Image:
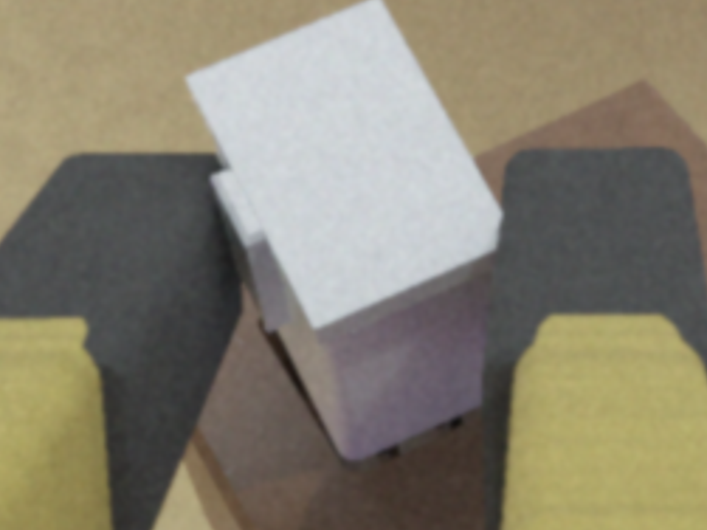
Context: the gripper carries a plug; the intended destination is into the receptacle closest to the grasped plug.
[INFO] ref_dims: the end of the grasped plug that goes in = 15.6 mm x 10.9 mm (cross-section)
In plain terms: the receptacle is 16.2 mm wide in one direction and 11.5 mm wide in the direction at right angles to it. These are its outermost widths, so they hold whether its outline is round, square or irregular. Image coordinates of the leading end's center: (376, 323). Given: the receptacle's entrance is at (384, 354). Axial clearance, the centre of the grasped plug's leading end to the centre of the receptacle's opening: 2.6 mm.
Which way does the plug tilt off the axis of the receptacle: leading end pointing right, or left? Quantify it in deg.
3 deg left
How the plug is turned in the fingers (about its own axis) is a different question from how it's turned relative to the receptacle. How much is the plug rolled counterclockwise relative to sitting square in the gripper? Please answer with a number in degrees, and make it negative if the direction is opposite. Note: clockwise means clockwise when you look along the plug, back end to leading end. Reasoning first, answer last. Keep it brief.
Across its leading end, its midline runs from (292, 360) to (458, 286)
Square in the fingers, that would run from (285, 324) to (467, 322)
So it's rolled about 27° counterclockwise
Final answer: 27
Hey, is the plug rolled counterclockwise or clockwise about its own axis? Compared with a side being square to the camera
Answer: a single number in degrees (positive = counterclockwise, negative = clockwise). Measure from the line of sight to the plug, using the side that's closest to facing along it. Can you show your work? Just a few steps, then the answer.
Across its leading end, its midline runs from (292, 360) to (458, 286)
Square to the camera, that would run from (285, 338) to (466, 308)
So it's rolled about 16° counterclockwise
Final answer: 16
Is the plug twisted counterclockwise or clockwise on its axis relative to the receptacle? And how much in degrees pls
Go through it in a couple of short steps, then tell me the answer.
Across its leading end, its midline runs from (292, 360) to (458, 286)
Matched to the receptacle, that would run from (293, 362) to (457, 285)
So it's rolled about 1° clockwise
Final answer: 1 deg clockwise
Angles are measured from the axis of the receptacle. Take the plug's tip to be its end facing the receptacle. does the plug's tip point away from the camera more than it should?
yes
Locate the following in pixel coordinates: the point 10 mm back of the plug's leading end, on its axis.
(361, 240)
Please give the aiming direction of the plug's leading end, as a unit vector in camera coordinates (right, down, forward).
[0.05, 0.48, 0.88]
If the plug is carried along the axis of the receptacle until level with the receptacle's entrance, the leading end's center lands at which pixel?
(385, 353)
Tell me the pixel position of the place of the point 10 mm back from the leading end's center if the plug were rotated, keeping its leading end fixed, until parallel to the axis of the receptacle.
(338, 200)
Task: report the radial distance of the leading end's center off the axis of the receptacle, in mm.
0.0
